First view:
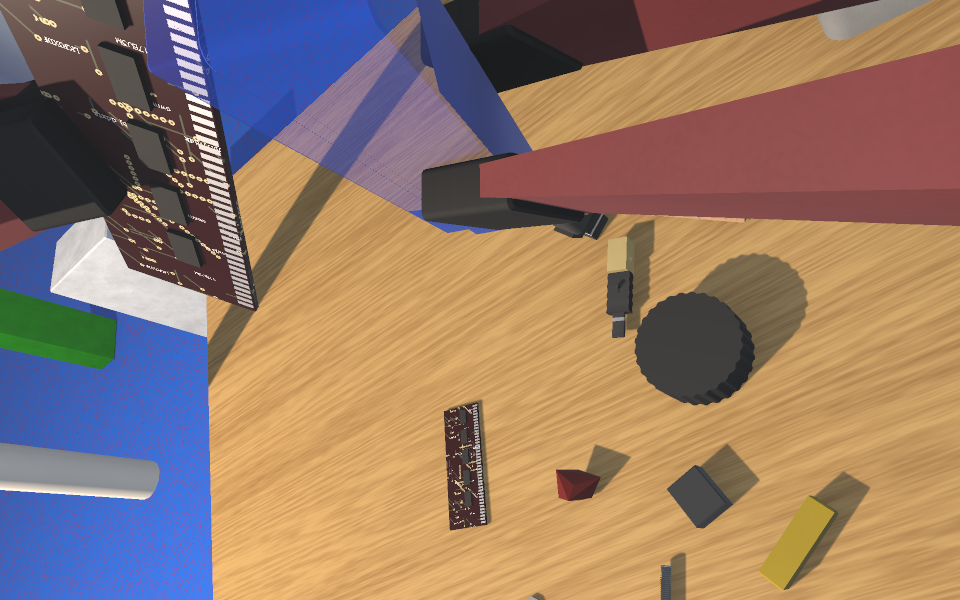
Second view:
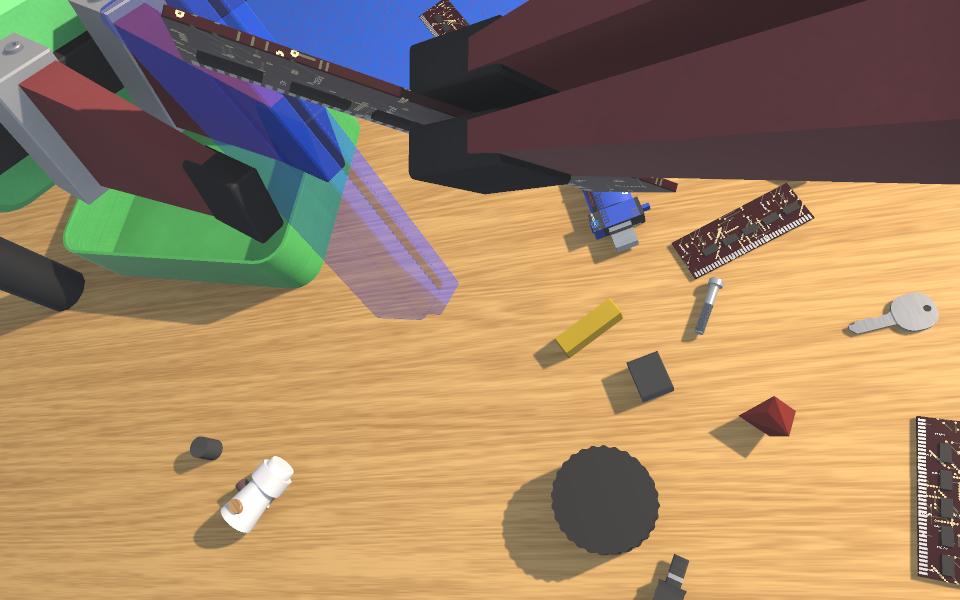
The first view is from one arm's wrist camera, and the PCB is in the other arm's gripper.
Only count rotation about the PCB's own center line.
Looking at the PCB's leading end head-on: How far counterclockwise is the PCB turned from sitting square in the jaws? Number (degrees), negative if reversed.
12

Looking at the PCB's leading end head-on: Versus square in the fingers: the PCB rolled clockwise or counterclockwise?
Counterclockwise

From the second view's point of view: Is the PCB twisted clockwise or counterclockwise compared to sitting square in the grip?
Clockwise
